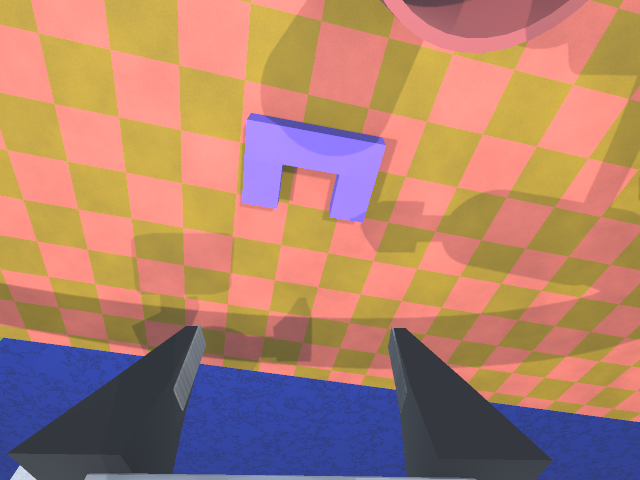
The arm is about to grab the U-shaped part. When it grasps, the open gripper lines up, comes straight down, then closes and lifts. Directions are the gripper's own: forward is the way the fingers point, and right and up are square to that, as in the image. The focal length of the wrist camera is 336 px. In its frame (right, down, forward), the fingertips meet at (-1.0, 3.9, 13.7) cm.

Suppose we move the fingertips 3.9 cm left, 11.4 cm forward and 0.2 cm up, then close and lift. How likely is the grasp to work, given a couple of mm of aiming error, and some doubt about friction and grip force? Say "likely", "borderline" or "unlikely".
borderline

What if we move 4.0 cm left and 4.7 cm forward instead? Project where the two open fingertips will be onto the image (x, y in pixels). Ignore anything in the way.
(154, 262) and (299, 264)

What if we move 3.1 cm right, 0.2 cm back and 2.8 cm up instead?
(273, 287) and (487, 289)

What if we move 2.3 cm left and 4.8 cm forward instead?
(187, 261) and (331, 262)

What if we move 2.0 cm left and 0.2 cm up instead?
(152, 331) and (339, 333)
